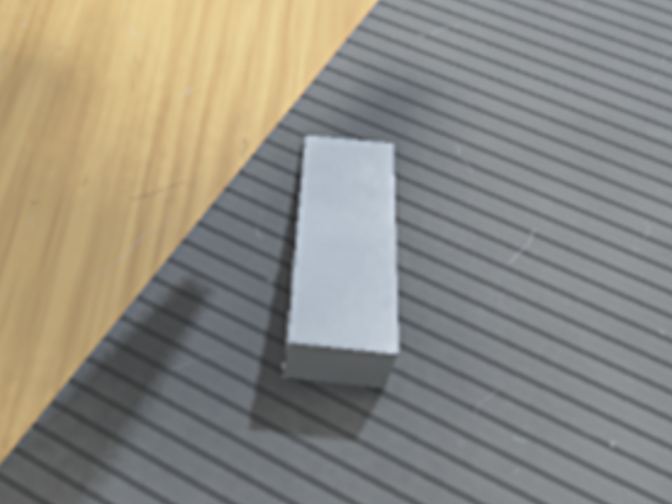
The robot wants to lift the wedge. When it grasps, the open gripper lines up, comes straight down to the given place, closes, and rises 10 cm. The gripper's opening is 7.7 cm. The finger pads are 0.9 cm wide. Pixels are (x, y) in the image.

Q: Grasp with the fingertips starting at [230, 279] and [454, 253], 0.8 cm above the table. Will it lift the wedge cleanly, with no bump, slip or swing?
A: Yes
